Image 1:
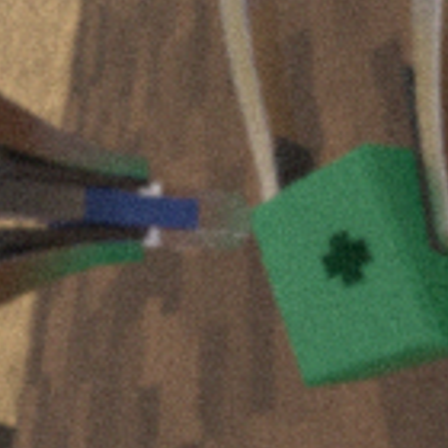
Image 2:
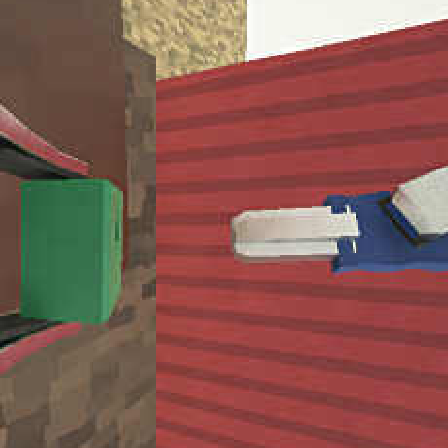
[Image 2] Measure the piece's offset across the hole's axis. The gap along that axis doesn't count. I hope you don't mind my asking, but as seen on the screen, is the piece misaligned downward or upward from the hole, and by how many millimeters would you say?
Downward, 1.4 mm
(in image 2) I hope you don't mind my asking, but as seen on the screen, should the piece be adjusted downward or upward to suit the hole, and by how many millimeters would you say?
Upward, 1.4 mm
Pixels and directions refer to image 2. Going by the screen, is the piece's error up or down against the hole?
The error is down on the screen.
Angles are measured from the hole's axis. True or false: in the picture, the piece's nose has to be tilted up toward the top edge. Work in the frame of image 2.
True
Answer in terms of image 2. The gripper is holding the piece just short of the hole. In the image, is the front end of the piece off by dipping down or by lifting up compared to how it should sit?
down
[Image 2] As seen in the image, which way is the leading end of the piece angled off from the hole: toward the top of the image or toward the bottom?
bottom
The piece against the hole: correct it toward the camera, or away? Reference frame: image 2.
away
